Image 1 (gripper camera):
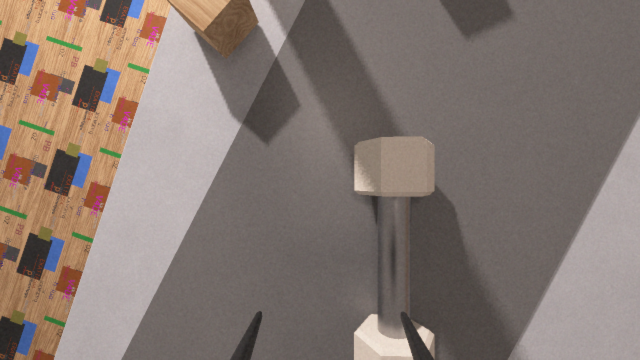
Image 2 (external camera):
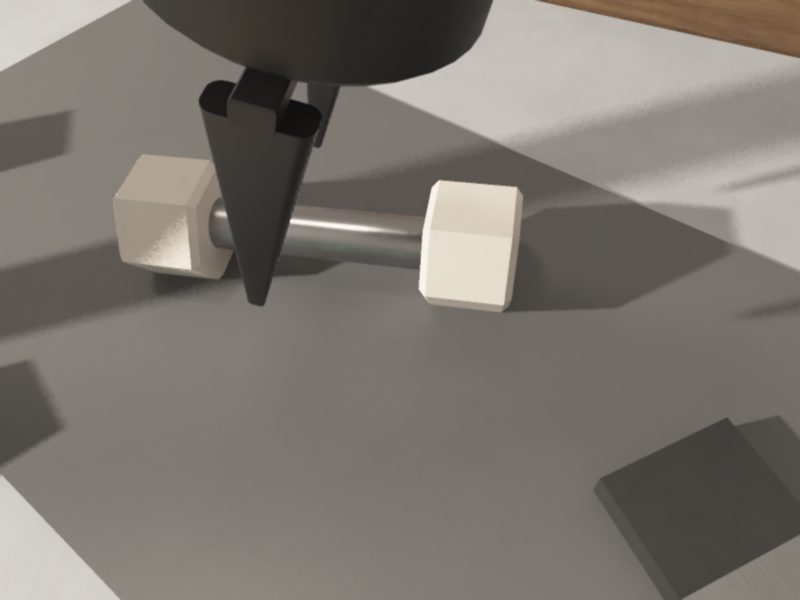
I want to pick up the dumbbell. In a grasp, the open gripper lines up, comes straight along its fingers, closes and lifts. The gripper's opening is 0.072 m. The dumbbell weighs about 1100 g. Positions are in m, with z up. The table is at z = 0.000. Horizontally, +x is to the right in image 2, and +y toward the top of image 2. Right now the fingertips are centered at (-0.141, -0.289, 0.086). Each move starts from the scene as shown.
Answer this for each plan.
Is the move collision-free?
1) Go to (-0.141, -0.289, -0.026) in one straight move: No
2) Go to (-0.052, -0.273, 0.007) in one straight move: No
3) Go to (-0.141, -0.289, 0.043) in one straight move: Yes
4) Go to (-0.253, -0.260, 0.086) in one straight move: Yes
